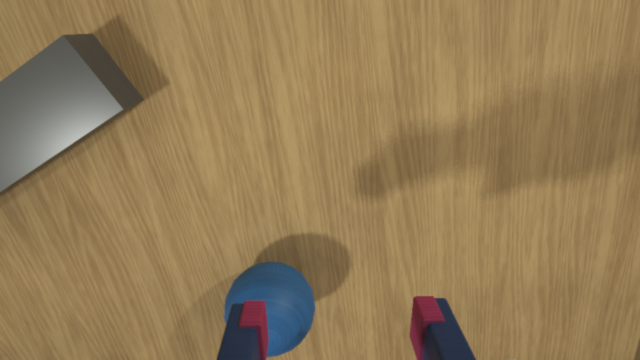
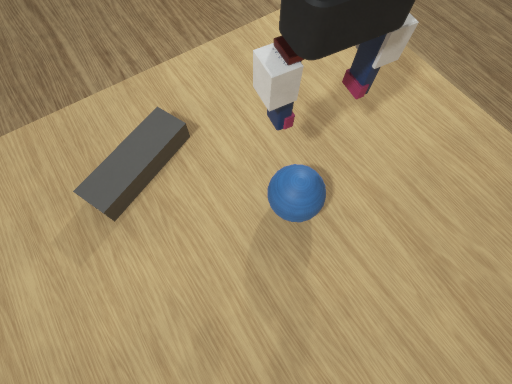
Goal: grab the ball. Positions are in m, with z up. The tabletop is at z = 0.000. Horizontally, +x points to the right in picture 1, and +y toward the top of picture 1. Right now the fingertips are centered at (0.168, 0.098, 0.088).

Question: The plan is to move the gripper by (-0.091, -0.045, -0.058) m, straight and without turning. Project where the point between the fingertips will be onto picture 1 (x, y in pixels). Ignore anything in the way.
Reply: (182, 309)

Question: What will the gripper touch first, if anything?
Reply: The ball
